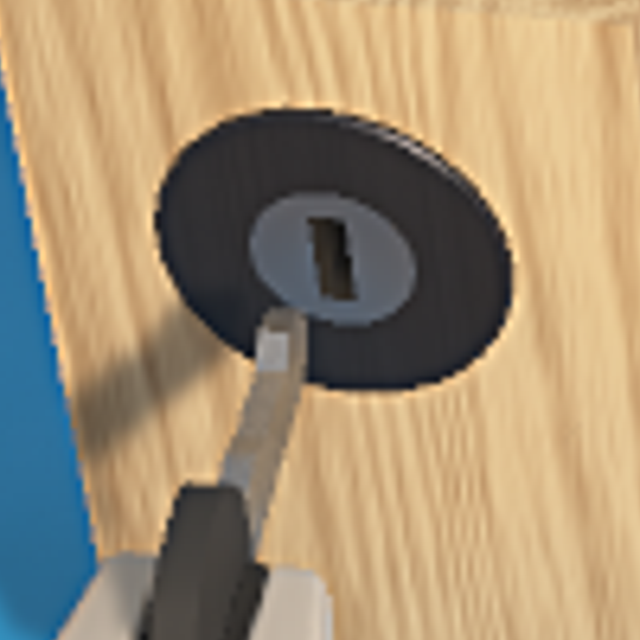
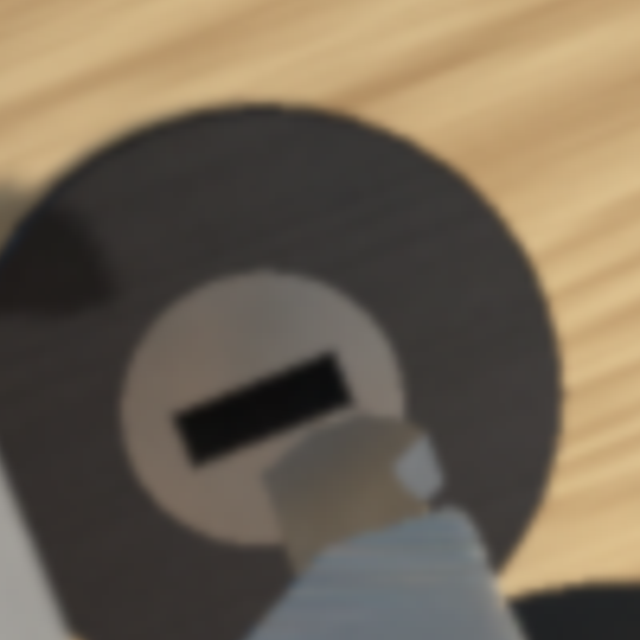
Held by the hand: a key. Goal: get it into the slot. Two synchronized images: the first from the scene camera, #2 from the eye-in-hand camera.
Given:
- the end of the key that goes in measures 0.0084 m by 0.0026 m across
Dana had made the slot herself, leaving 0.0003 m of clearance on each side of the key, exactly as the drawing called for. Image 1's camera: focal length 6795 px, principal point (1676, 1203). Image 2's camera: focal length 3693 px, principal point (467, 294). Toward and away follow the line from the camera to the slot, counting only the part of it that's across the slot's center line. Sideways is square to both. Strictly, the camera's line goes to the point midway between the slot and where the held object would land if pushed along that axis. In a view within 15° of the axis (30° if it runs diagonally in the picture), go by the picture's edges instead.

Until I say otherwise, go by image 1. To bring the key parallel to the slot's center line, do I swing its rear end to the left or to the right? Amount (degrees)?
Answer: 3 degrees left
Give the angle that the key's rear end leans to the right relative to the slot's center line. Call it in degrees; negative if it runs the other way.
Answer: 3
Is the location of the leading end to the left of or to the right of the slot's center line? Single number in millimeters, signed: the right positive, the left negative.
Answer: -2
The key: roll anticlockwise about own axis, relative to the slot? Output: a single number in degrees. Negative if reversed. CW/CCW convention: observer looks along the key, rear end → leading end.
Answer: -1
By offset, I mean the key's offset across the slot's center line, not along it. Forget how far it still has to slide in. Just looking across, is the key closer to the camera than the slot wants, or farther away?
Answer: closer
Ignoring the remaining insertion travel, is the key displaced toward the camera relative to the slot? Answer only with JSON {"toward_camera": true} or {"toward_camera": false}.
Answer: {"toward_camera": true}
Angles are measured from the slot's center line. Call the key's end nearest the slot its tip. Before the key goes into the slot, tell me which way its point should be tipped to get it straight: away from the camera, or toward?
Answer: Toward
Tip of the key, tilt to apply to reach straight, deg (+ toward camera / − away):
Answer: 2°
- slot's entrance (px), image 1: (332, 258)
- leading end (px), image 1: (290, 321)
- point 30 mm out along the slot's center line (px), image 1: (251, 486)
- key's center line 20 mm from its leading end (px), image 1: (247, 474)
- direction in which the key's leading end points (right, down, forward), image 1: [0.04, -0.73, 0.69]
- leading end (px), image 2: (344, 446)
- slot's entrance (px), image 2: (263, 409)
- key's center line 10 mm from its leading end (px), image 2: (374, 516)
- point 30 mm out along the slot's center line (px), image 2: (321, 594)
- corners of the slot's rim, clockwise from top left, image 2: (168, 414), (334, 348), (356, 404), (192, 470)
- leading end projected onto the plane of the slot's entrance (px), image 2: (318, 379)
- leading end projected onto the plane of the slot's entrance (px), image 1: (323, 229)
